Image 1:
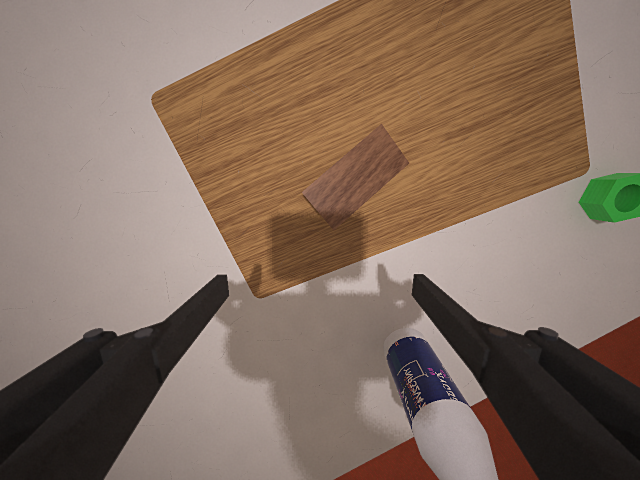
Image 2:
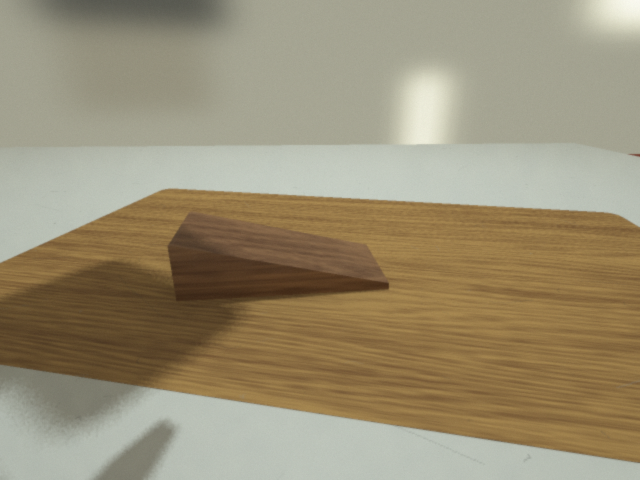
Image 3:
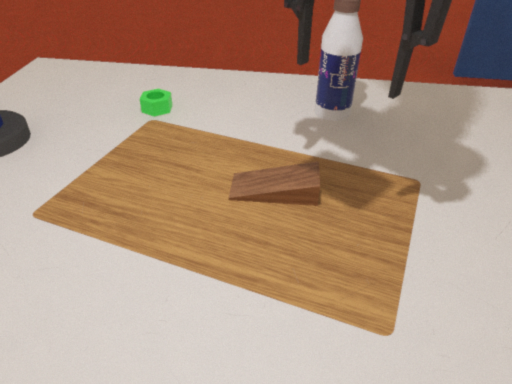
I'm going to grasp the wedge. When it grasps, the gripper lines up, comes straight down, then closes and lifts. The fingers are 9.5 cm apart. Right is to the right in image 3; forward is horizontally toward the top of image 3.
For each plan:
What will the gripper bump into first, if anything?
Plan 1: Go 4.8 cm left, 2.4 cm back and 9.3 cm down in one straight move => Nothing
